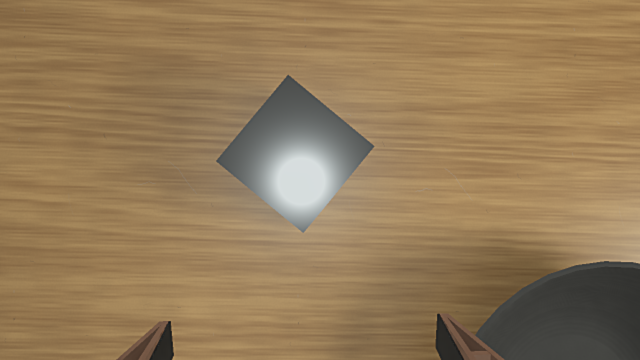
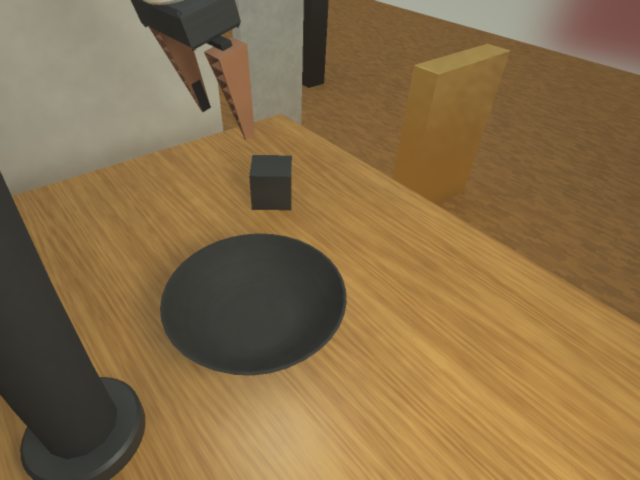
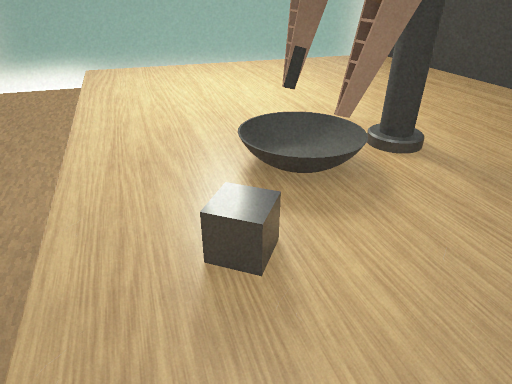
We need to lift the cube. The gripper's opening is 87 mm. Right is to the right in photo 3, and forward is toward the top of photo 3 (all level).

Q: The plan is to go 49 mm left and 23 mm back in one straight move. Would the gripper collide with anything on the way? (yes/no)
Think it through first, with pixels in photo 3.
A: Path of the gripper's tip: (311, 100) to (255, 108)
Height above the table: 143 mm to 143 mm
Nothing is in the way.
Answer: no
